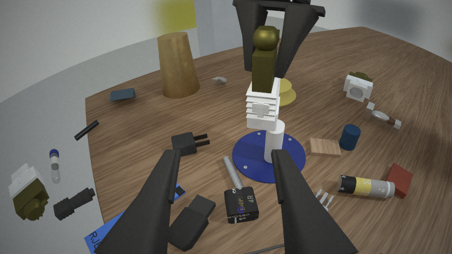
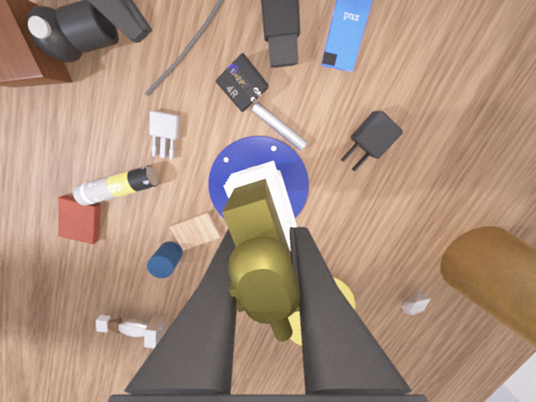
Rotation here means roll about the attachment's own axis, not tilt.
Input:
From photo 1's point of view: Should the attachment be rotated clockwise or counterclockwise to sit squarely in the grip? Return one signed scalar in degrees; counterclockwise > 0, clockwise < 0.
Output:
-17.7
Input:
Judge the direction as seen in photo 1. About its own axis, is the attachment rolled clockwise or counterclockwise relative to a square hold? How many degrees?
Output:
17.7 deg counterclockwise
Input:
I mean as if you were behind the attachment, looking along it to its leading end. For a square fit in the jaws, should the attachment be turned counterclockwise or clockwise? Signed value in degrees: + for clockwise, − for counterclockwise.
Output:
17.7
